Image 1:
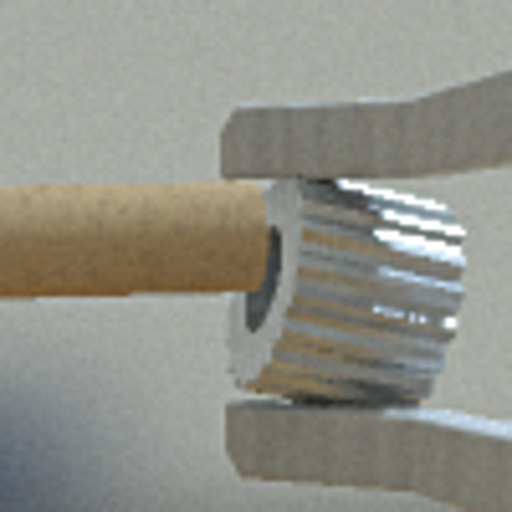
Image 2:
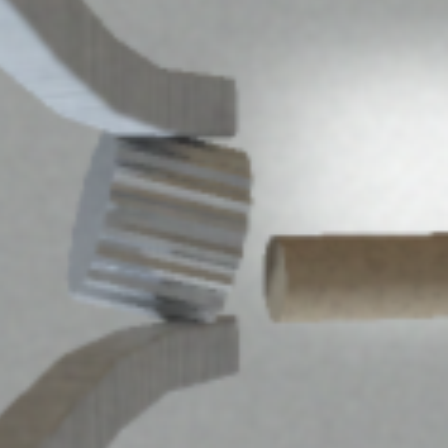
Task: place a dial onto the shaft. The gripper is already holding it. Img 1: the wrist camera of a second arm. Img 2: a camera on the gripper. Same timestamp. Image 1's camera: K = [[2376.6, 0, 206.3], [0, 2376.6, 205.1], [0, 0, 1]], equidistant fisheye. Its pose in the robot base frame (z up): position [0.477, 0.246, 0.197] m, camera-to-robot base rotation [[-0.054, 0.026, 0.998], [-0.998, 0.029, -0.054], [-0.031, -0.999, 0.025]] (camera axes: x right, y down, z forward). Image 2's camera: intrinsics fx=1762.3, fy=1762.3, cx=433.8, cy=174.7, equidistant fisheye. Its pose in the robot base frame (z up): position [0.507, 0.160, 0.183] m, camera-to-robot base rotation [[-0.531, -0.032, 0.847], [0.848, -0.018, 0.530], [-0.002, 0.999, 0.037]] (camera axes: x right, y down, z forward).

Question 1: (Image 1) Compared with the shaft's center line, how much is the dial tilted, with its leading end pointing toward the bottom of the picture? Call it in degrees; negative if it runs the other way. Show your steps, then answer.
Leading end at [263, 279]
10 mm back along its center line: [382, 305]
If it were straight, that would be at [384, 276]
The difference has a component of 29.5 px toward the bottom of the picture
At about 12.66 px/mm, that's 29.5 / 12.66 = 2.3 mm
Its back end leans asin(2.3 / 10) = 13° that way, so its leading end points toward the top of the picture
=> -13
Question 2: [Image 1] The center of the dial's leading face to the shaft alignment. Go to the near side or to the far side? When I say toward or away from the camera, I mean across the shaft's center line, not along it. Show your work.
Image 1: leading end at [263, 279], shaft at [252, 237]
Image 2: leading end at [223, 239], shaft at [274, 279]
Let g be the gap along the axis, d the offset away from image 1's camera, and s the offset downward in image 1
s ≈ 3.2 mm
In image 1 it looks 0.8 mm out along the axis: 0.96 g - 0.28 d = 0.8
In image 2 it looks 4.9 mm out along the axis: 0.97 g + 0.26 d - 0.02 s = 4.9
Solving: g = 3.1 mm, d = 7.7 mm
=> Near side
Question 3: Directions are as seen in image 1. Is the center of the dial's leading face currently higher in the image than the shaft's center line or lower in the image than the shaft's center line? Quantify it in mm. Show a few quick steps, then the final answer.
Leading end at [263, 279], shaft at [252, 237]
Gap along the axis ≈ 3.0 mm
Pushed straight on, it lands at [225, 280]
Its miss has a component of 42.6 px toward the bottom of the picture
Scale that way ≈ 13.18 px/mm
Offset = 42.6 / 13.18 = 3.2 mm
=> Lower, 3.2 mm
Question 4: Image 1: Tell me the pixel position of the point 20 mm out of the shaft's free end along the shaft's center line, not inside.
[502, 231]
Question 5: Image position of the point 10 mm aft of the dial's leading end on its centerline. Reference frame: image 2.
[124, 216]
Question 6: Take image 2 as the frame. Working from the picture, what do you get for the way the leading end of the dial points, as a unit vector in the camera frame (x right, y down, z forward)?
[0.91, 0.23, 0.34]
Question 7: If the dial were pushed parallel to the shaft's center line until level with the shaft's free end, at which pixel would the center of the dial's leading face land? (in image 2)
[253, 238]
